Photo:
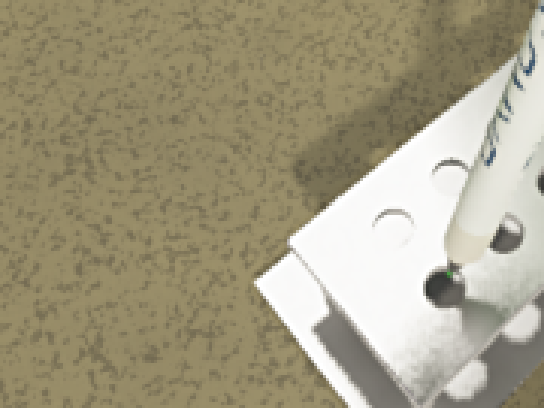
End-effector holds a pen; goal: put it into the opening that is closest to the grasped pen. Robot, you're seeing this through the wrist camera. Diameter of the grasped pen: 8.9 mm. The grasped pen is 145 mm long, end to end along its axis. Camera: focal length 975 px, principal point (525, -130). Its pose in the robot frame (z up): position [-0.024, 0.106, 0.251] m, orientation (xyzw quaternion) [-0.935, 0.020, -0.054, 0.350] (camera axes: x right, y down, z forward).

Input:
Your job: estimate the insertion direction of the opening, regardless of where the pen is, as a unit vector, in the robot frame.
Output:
[0.00, 0.00, -1.00]

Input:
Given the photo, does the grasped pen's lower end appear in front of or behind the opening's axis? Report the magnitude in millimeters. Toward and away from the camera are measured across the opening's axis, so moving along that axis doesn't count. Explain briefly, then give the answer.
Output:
Bottom at (449, 274), opening at (444, 286)
Gap along the axis ≈ 5.2 mm
Pushed straight in, it lands at (449, 282)
Its miss has a component of 4.3 px away from the viewer
Scale that way ≈ 4.78 px/mm
Offset = 4.3 / 4.78 = 0.9 mm
So: behind, 0.9 mm

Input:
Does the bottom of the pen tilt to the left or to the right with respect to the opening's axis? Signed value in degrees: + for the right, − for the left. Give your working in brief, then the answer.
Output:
Bottom at (449, 274)
50 mm back along its center line: (499, 164)
If it were straight, that would be at (458, 175)
The difference has a component of 41.0 px to the right
At about 5.7 px/mm, that's 41.0 / 5.7 = 7.2 mm
Its back end leans asin(7.2 / 50) = 8° that way, so its bottom points to the left
So: -8

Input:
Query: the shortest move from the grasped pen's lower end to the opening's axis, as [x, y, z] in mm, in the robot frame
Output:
[-1.0, -0.8, 0.0]

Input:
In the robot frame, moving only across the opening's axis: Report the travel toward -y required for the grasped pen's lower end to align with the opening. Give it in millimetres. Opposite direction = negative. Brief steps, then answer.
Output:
Move to the right ≈ -0.9 mm, along [0.99, -0.10, 0.00]
Move away from the viewer ≈ -0.9 mm, along [0.10, 0.99, 0.00]
y: -0.9 × -0.1 + -0.9 × 0.99 = -0.8 mm
So: 0.8

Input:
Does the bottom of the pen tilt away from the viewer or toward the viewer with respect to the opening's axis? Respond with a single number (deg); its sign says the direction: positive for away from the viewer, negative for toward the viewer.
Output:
-3

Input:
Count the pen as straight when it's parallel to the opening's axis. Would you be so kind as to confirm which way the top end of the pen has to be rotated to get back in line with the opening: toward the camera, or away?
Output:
Toward

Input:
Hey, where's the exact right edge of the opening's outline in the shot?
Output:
(467, 288)

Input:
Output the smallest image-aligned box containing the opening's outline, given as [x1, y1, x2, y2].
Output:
[422, 264, 467, 310]

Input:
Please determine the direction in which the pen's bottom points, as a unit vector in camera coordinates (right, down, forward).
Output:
[-0.23, 0.68, 0.70]

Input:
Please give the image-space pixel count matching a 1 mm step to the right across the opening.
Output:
4.6
